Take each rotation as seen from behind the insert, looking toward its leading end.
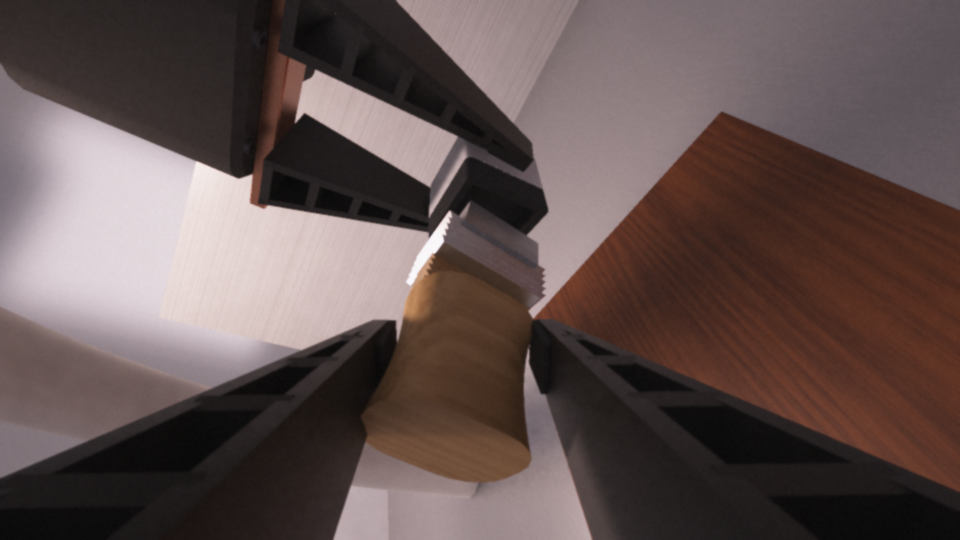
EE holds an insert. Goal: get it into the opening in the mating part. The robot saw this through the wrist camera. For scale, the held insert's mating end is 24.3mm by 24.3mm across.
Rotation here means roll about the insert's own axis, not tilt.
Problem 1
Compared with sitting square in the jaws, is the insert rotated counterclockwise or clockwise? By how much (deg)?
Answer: 31° clockwise
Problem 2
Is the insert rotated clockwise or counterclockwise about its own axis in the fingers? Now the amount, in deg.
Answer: 31° clockwise
